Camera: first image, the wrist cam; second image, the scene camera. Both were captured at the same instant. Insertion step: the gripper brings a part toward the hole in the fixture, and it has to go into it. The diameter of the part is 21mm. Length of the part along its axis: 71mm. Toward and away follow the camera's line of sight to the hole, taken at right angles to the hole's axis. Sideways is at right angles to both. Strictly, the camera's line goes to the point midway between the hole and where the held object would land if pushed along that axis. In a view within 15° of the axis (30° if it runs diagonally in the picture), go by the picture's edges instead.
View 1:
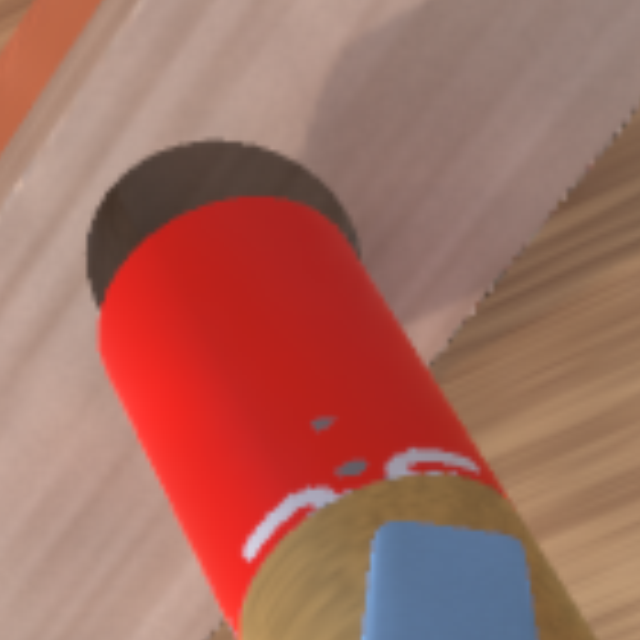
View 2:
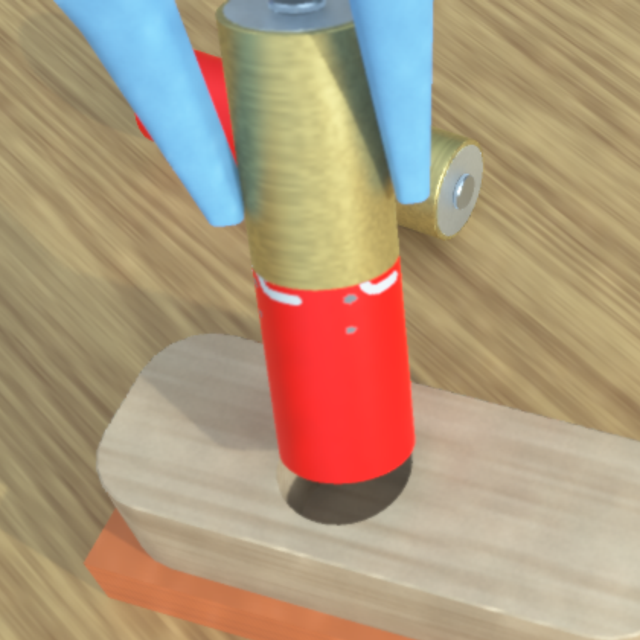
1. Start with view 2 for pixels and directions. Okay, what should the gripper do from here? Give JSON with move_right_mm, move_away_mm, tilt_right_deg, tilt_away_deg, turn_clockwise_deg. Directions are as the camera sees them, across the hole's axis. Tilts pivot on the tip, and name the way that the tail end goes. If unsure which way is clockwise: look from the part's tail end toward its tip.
{"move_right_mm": -1.5, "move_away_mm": -0.5, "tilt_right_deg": -11, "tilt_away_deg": -22, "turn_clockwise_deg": 0}
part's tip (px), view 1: (228,309)
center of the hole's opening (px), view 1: (224,267)
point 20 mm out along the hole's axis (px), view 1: (201,399)
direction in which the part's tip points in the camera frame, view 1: [-0.38, -0.65, 0.66]
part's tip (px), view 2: (347,446)
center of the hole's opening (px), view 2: (344,465)
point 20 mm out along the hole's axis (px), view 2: (319,396)
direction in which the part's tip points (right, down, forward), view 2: [-0.02, 0.84, 0.54]
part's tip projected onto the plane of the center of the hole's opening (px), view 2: (352,460)
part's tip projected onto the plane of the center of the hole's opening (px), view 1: (233,283)

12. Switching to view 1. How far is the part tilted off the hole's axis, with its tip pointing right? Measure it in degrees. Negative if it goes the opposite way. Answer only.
-24
